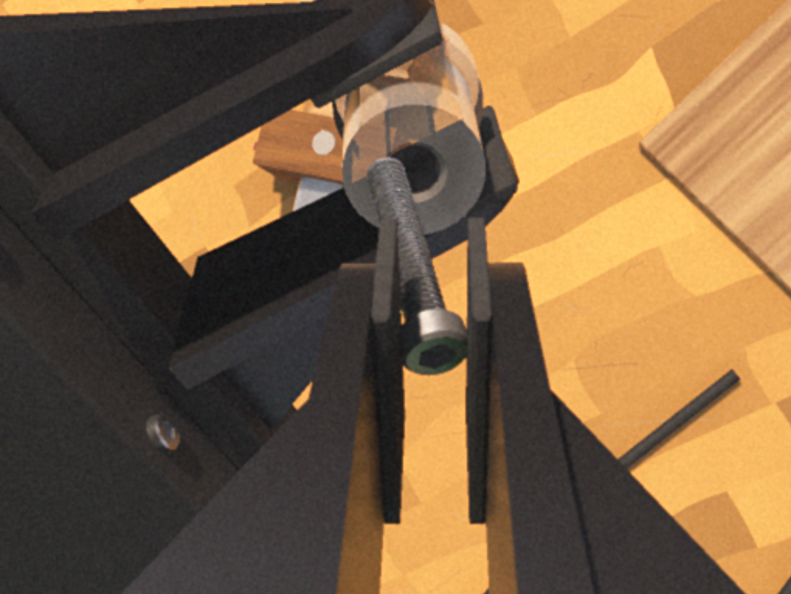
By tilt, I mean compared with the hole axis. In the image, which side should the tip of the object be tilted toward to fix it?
Right
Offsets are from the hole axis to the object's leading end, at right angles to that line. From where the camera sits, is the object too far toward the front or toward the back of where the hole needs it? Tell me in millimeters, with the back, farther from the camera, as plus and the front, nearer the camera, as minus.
-0.7 mm
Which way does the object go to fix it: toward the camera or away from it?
Away from the camera, 0.7 mm.
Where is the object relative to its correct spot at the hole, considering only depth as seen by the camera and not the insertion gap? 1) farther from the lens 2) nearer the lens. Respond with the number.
2
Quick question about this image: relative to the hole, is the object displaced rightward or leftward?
It's displaced leftward.
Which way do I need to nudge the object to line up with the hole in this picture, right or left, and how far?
Right, 2.9 mm
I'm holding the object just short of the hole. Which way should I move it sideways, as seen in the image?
Right.
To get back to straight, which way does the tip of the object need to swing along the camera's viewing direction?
Away from the camera
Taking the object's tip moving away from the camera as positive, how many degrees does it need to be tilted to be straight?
16°
